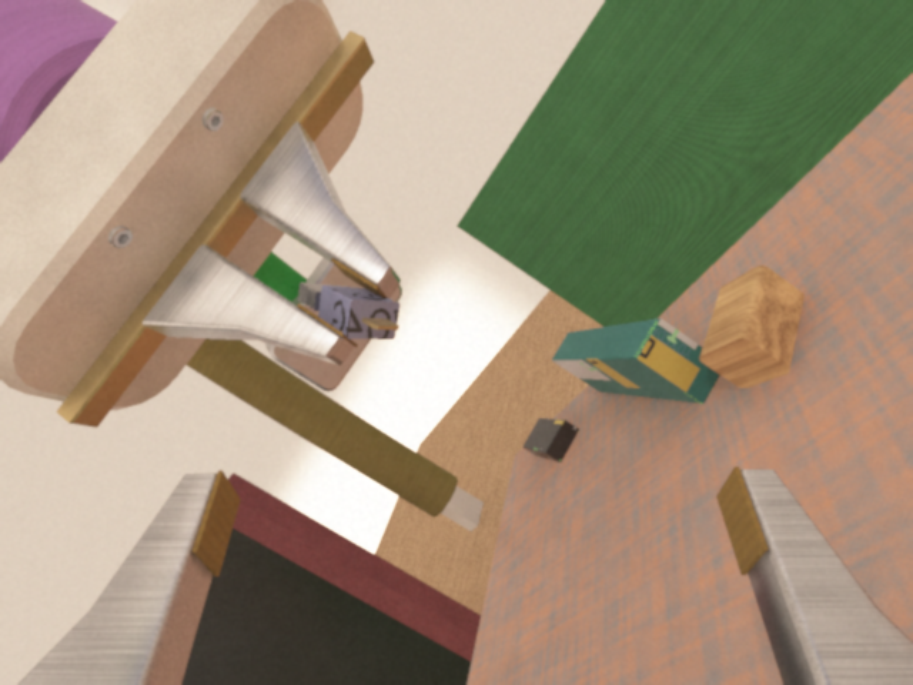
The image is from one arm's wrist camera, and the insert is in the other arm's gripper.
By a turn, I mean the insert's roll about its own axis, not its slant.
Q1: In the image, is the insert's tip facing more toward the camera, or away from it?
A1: toward

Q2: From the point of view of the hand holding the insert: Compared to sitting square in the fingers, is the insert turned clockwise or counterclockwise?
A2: clockwise

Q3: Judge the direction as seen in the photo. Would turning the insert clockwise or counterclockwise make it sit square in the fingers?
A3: clockwise

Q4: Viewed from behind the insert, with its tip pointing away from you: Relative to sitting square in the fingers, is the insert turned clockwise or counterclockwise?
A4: clockwise

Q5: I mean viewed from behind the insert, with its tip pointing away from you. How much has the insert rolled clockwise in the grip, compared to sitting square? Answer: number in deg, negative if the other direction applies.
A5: 31
